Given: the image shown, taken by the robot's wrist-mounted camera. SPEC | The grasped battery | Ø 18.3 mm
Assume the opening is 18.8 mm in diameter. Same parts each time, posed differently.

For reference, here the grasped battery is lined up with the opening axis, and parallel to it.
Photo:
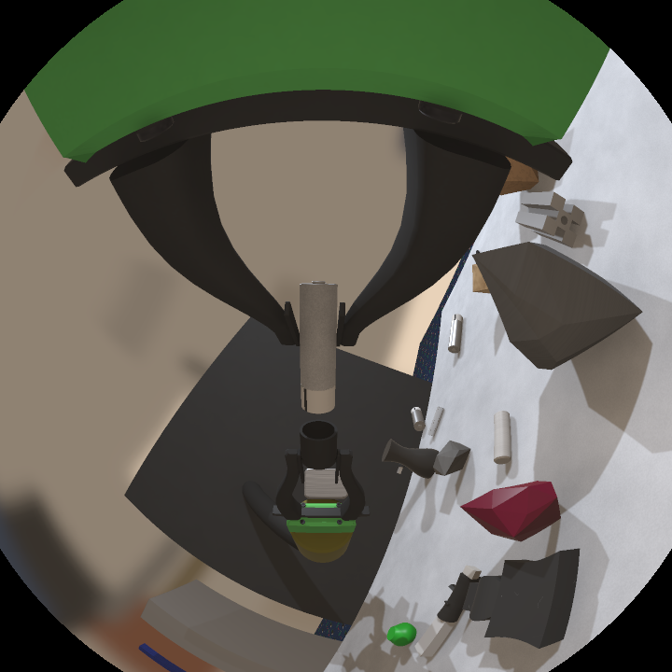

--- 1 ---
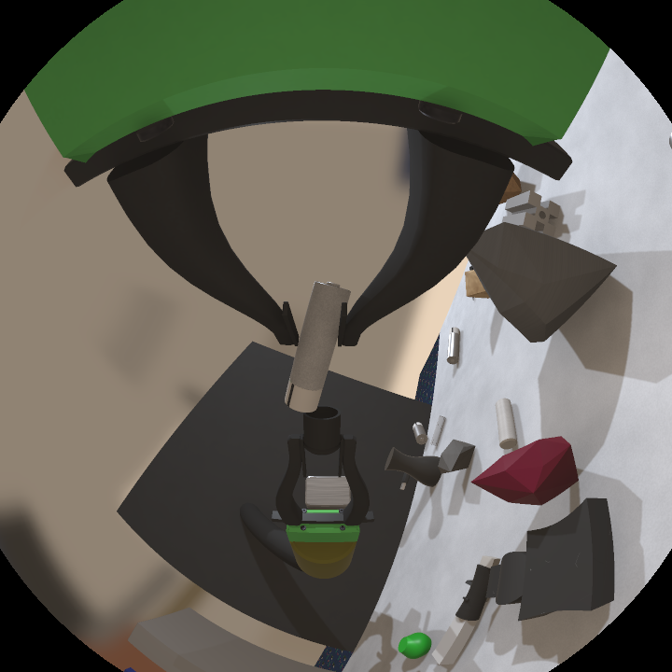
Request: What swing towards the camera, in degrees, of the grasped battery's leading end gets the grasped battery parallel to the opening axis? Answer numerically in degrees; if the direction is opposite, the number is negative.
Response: 8
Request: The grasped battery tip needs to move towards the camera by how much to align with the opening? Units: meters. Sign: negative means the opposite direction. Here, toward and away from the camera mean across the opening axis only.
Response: -0.0060
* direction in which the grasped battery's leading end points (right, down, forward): [-0.27, 0.94, 0.20]
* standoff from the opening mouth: 0.0074 m

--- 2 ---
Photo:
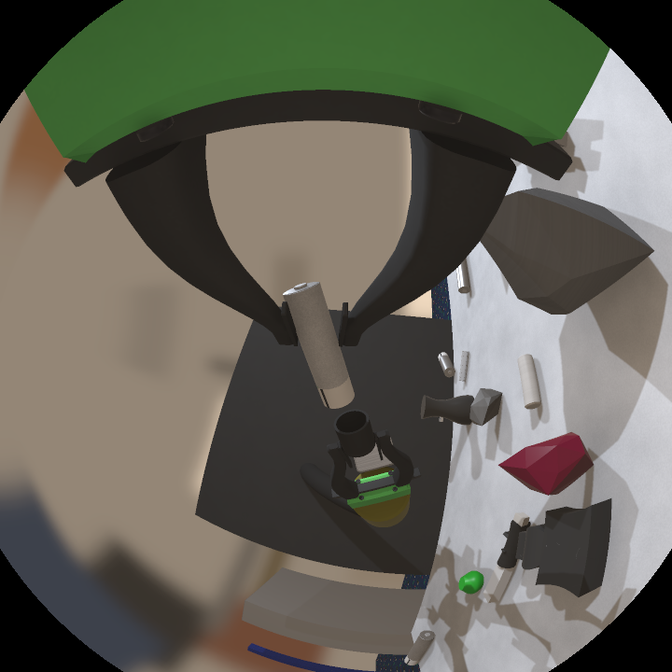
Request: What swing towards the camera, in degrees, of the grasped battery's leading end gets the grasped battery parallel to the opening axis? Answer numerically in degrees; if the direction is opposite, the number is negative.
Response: 0
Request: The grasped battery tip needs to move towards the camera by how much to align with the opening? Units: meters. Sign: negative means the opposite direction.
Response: 0.0013
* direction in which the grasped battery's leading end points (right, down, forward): [0.28, 0.89, 0.37]
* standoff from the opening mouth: 0.0181 m

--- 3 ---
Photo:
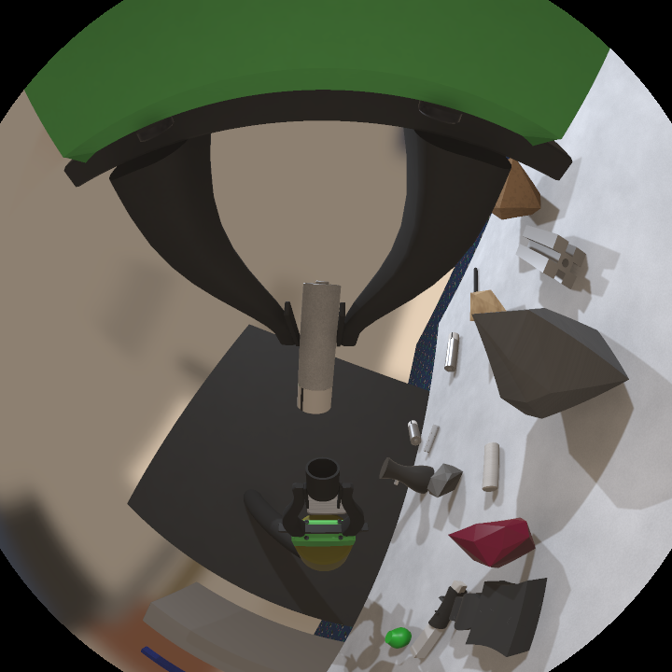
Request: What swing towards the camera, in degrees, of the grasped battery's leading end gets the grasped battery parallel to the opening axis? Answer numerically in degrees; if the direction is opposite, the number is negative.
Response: -1
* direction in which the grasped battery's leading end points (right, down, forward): [-0.08, 0.98, 0.21]
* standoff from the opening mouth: 0.0464 m

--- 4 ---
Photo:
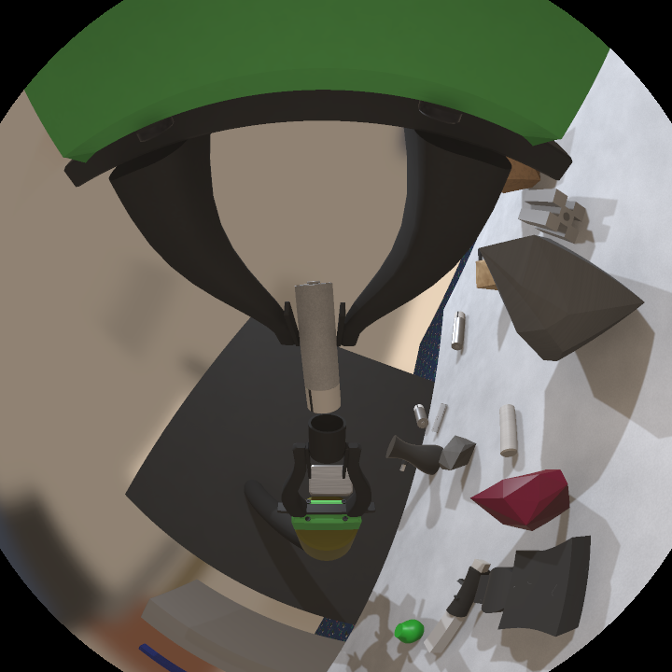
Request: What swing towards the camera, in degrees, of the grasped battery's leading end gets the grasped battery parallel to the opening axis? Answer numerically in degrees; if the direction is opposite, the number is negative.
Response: 0
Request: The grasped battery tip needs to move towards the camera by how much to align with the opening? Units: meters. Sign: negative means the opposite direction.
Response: -0.0009
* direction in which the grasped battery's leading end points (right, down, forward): [0.07, 0.97, 0.23]
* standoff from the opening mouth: 0.0118 m

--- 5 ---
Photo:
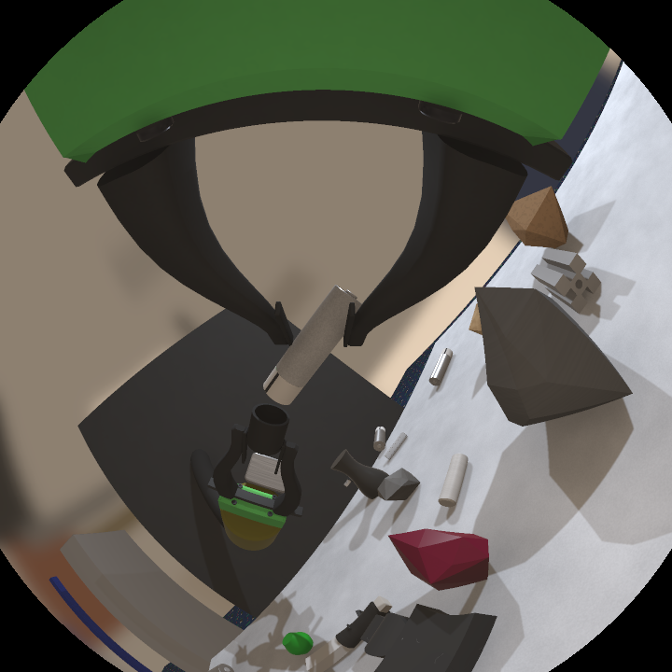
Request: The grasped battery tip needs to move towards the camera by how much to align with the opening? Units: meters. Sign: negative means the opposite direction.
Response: 0.0018
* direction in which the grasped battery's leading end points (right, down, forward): [-0.60, 0.78, 0.17]
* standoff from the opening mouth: 0.0131 m

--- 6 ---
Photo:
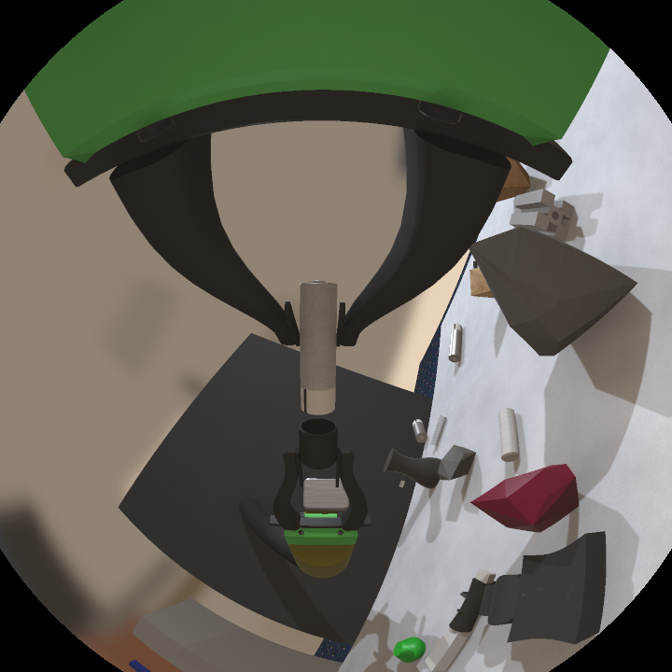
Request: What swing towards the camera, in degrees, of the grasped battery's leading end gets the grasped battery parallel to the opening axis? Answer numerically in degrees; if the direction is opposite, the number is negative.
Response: 1
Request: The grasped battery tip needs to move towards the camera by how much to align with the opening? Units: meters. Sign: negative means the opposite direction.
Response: 0.0000
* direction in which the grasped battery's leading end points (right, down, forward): [-0.02, 0.99, 0.15]
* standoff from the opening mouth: 0.0111 m

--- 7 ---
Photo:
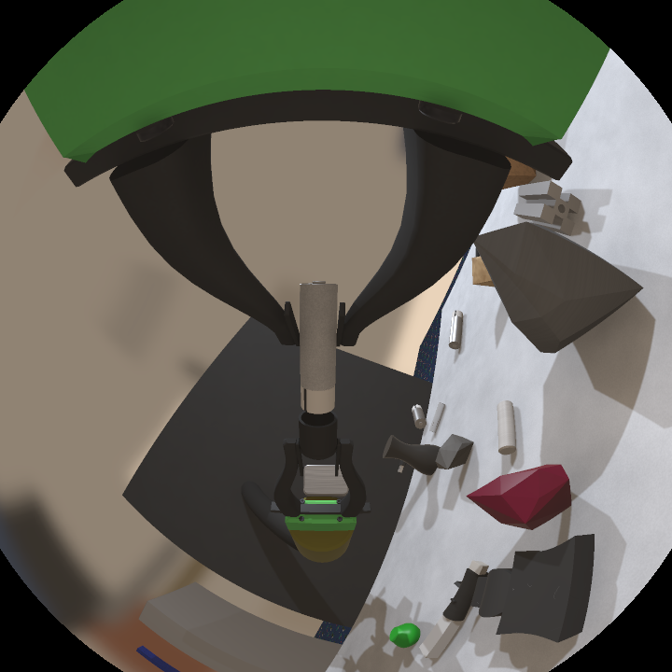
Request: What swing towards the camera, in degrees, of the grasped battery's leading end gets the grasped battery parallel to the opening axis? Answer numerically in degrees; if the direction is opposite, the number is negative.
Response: 0
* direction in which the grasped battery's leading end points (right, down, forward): [-0.02, 0.98, 0.21]
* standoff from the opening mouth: 0.0071 m
